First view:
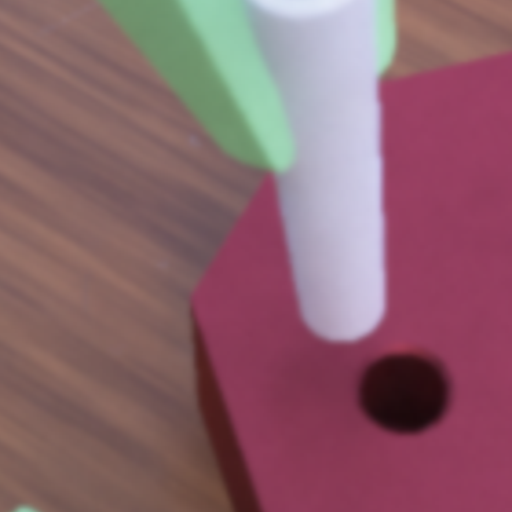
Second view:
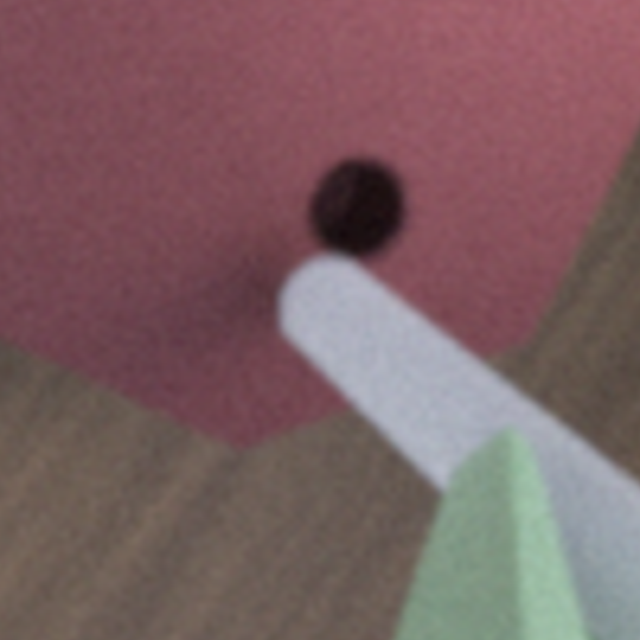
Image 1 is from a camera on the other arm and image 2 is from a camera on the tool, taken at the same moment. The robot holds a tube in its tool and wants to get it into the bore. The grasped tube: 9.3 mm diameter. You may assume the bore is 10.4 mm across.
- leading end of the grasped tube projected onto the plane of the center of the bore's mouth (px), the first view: x=336, y=341
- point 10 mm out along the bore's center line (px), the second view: x=389, y=227
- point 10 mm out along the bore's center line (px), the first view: x=414, y=347
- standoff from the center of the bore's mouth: 9 mm

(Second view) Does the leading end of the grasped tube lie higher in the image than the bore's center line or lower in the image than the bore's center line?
lower

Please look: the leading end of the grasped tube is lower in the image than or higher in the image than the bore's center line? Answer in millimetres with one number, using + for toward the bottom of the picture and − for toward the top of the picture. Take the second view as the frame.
7
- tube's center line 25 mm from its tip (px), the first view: x=330, y=199
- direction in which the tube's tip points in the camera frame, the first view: [0.06, 0.29, 0.96]
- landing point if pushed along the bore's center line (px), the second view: x=302, y=283
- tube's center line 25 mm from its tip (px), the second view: x=439, y=404
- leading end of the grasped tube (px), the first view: x=342, y=301
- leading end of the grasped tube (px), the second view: x=324, y=304

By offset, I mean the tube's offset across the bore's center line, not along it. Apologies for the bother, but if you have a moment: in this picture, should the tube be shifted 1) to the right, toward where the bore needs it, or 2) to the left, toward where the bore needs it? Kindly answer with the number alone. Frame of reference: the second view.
1
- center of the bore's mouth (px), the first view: x=404, y=388
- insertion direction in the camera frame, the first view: [-0.05, 0.42, 0.91]

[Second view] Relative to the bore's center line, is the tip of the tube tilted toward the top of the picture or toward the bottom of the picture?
up

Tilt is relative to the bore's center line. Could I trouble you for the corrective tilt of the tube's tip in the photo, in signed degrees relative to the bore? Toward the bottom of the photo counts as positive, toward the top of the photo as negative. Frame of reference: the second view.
+7°
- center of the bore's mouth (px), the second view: x=361, y=210
